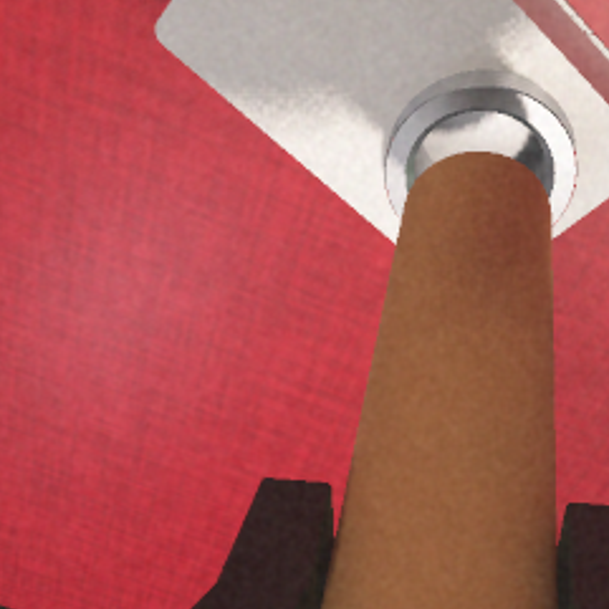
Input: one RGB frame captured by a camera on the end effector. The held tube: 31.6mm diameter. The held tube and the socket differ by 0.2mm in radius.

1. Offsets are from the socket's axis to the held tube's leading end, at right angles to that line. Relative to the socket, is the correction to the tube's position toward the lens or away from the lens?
Away from the lens

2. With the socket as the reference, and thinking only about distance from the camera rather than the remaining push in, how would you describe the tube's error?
Closer to the camera than the target

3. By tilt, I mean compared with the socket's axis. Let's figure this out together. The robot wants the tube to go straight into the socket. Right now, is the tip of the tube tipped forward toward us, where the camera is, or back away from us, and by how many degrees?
Back away from us, 3 degrees.

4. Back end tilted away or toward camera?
toward
